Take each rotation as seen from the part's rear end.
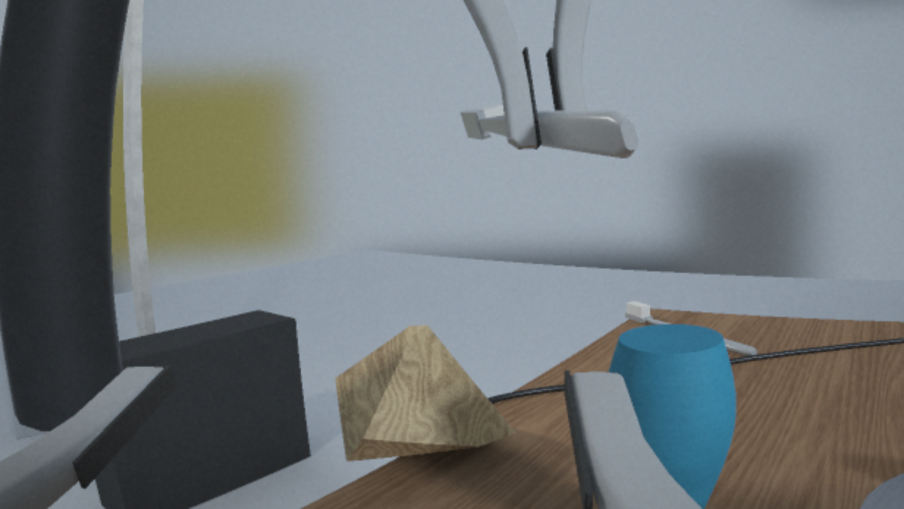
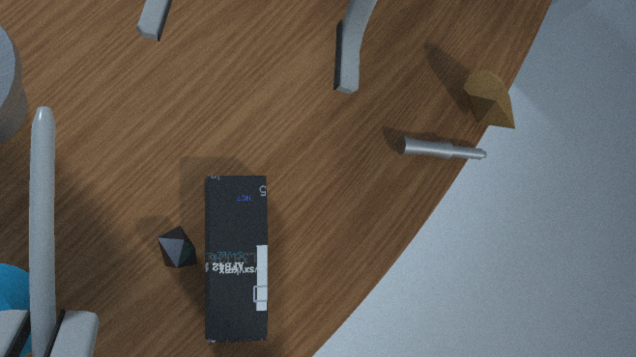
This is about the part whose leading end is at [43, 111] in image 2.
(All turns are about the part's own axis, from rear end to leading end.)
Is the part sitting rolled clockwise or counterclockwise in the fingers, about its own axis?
Clockwise
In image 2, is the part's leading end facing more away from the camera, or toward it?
Away
